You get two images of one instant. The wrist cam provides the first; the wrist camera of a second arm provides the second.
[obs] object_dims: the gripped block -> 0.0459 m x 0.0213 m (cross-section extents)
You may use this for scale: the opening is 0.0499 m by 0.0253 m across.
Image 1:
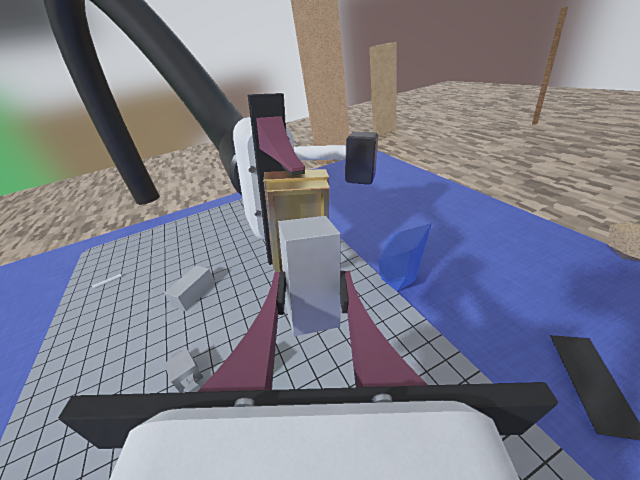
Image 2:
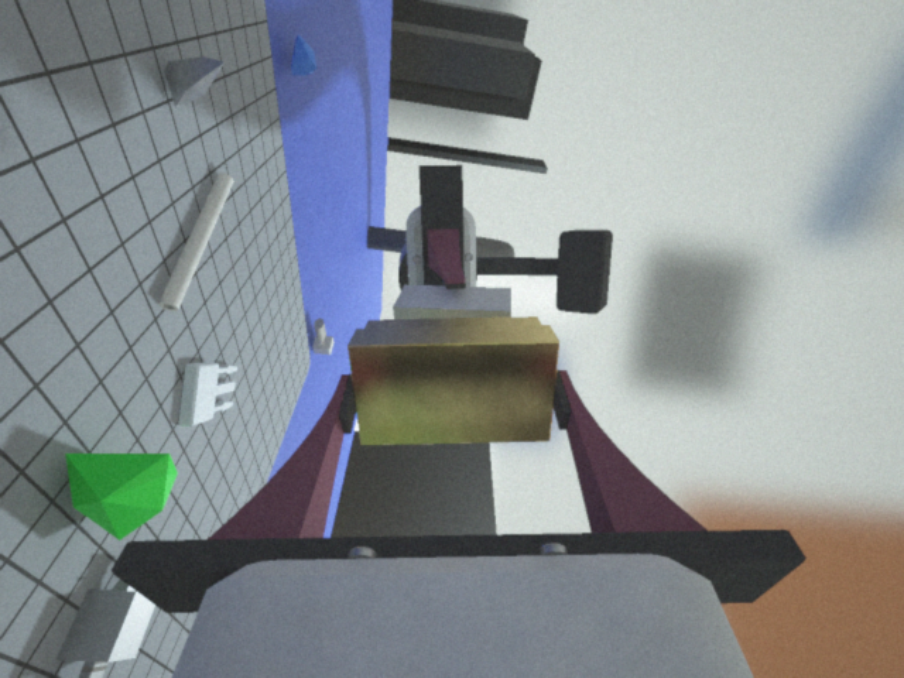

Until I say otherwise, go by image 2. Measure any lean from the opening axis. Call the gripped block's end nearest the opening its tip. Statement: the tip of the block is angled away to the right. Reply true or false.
false
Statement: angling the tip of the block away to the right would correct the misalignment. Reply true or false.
true
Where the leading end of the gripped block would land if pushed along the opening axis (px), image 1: [301, 238]
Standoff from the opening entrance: 23.1 mm
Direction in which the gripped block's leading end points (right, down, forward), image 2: [-0.13, 0.51, -0.85]
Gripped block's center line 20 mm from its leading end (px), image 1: [314, 286]
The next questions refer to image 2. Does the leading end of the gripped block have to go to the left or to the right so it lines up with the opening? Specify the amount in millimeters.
Right, 0.6 mm
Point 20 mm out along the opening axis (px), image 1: [303, 259]
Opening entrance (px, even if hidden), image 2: [453, 359]
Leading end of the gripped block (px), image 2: [451, 332]
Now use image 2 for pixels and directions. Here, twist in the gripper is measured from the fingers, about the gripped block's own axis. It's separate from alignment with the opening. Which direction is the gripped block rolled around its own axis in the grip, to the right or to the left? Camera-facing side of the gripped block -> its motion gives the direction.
Right
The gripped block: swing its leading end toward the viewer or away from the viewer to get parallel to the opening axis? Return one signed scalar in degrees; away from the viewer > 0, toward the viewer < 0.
-7
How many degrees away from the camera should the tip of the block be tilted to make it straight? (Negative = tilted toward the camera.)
-7°
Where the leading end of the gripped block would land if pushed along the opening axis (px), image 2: [451, 359]
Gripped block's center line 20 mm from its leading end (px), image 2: [457, 310]
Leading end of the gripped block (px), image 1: [304, 263]
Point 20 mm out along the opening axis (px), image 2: [453, 336]
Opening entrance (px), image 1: [300, 237]
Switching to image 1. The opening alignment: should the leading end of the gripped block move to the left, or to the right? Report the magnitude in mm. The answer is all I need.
Left, 0.2 mm
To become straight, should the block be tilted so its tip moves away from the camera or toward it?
It should be tilted so its tip moves toward the camera.
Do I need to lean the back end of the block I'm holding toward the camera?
No.
